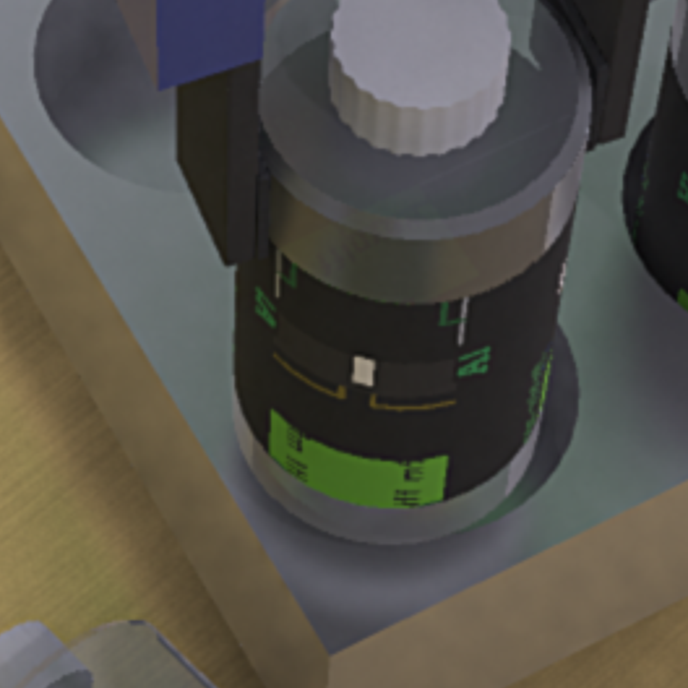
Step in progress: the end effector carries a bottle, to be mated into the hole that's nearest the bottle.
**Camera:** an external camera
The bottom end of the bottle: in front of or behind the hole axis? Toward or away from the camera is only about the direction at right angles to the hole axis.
in front

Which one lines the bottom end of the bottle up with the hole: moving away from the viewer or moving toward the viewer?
away

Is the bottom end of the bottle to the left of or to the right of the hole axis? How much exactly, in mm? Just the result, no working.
3.3 mm left

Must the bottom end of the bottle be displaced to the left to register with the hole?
no

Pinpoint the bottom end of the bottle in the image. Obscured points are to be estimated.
(384, 413)

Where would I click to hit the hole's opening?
(407, 385)

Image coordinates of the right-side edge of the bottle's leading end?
(525, 428)

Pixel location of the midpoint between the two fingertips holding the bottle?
(400, 151)

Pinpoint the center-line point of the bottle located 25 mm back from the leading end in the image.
(392, 337)

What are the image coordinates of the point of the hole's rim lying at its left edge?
(238, 367)

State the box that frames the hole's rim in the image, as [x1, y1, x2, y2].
[238, 240, 578, 537]

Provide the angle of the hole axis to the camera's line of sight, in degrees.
29

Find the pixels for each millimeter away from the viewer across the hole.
5.3

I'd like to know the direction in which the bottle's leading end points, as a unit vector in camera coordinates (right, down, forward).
[0.04, 0.55, 0.84]

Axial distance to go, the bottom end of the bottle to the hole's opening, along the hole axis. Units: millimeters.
4.5 mm

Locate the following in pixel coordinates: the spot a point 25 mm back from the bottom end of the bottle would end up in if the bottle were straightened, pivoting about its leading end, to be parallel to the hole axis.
(392, 337)

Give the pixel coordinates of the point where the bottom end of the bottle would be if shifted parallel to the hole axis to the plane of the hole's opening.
(383, 426)

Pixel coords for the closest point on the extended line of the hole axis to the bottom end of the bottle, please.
(409, 372)
